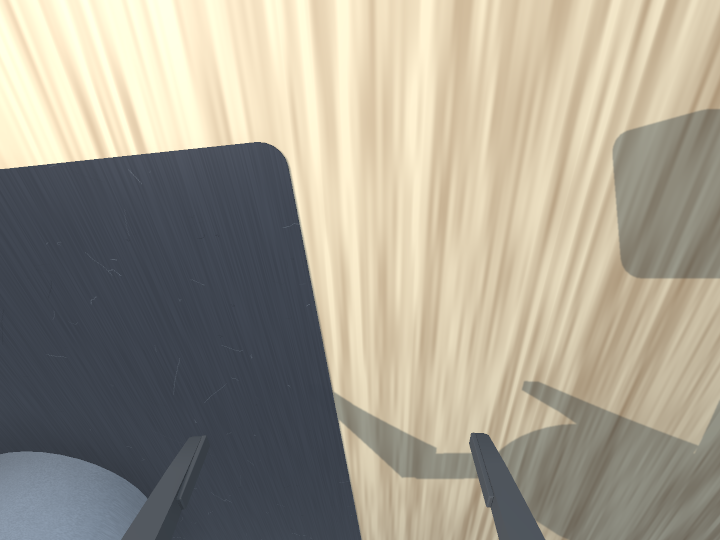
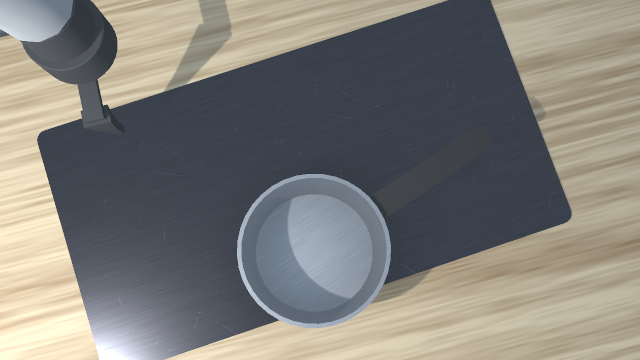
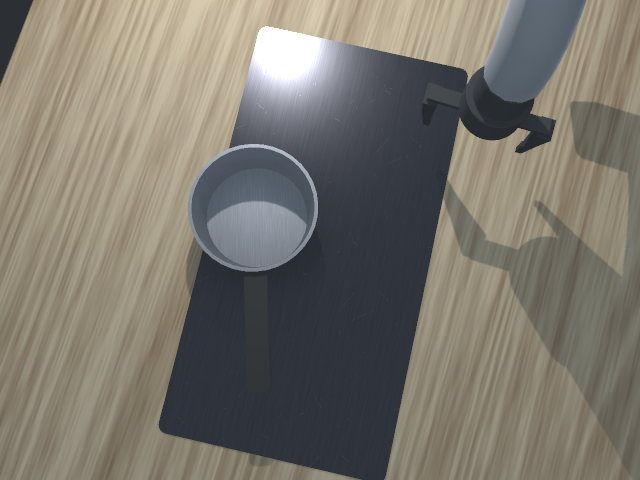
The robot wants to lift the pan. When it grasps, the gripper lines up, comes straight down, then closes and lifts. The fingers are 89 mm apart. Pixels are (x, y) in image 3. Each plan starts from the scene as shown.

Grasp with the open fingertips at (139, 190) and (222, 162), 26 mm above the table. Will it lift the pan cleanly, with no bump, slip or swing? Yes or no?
No

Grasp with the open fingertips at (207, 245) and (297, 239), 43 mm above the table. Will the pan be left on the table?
Yes
